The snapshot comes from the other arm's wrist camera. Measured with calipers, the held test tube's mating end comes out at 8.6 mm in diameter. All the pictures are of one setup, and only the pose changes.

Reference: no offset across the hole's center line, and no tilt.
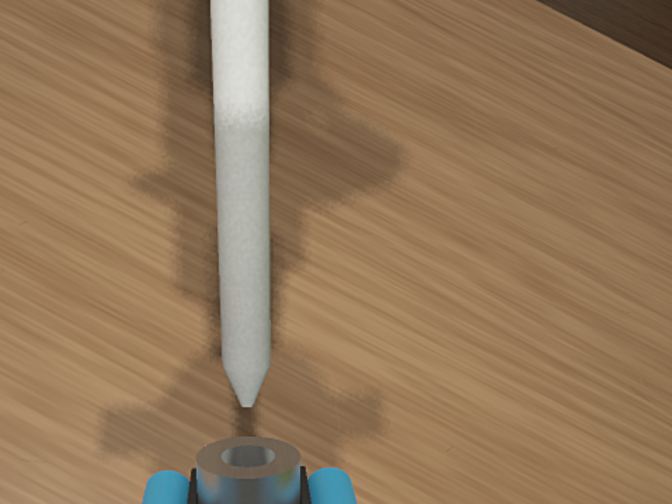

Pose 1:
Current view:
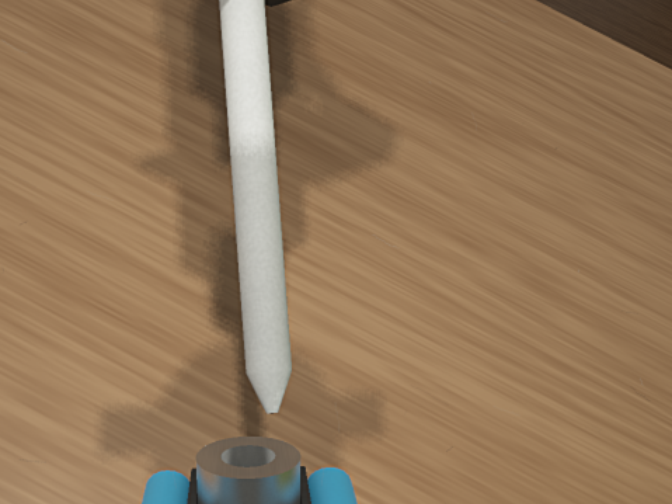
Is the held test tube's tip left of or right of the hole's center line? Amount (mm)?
right, 4.6 mm
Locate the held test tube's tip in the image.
(272, 413)
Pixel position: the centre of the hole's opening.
(248, 455)
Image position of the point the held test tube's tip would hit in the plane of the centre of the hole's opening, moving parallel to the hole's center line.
(272, 450)

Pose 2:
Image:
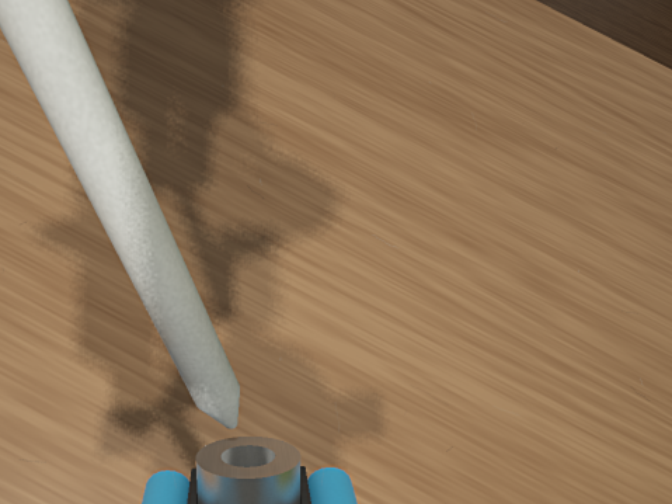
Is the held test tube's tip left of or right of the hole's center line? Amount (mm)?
left, 2.8 mm
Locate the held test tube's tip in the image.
(232, 425)
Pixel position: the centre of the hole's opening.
(248, 455)
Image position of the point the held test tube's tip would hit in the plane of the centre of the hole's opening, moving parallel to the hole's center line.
(233, 451)

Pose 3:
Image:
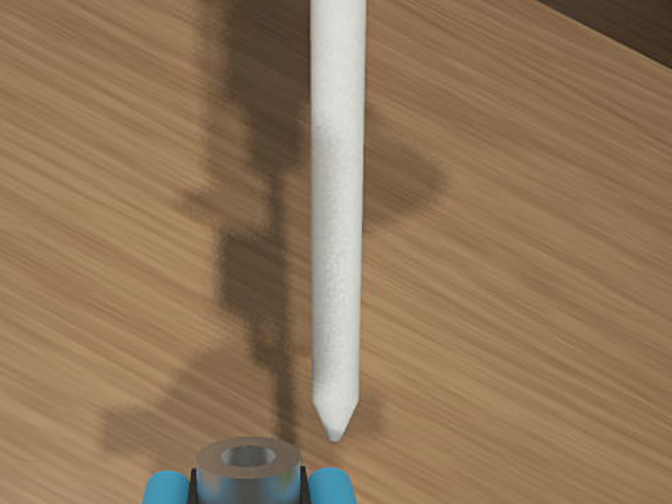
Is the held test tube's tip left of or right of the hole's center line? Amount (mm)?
right, 16.1 mm
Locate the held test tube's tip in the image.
(334, 439)
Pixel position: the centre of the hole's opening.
(248, 455)
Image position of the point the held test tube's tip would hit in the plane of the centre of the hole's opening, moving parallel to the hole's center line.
(334, 453)

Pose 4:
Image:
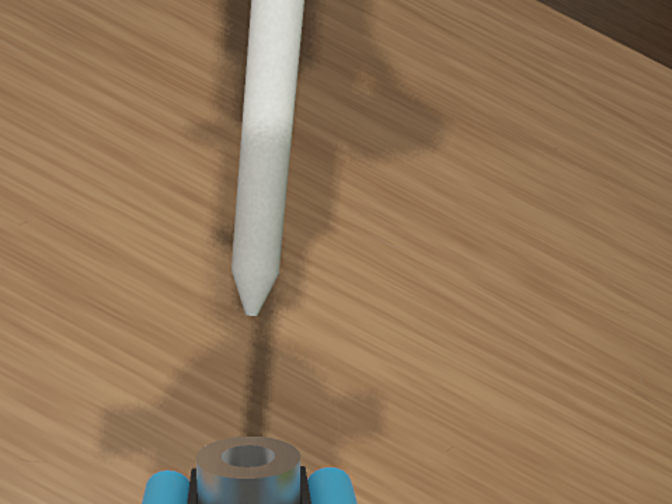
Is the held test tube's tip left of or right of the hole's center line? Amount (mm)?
right, 1.1 mm
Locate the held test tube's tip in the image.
(251, 315)
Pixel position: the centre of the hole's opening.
(248, 455)
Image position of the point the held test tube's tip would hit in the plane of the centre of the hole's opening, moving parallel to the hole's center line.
(253, 443)
